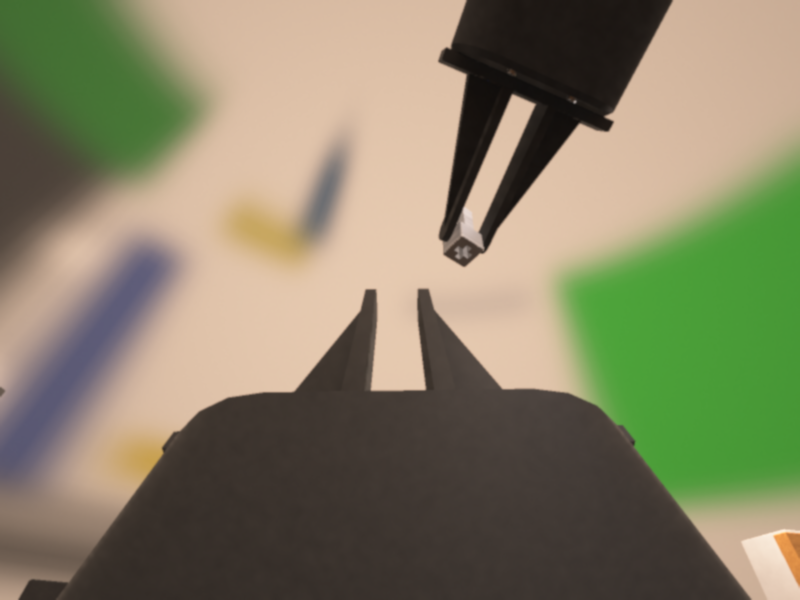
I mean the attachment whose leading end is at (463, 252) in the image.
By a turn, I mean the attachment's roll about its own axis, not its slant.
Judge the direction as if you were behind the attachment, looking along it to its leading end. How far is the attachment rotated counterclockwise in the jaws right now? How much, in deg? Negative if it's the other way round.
15
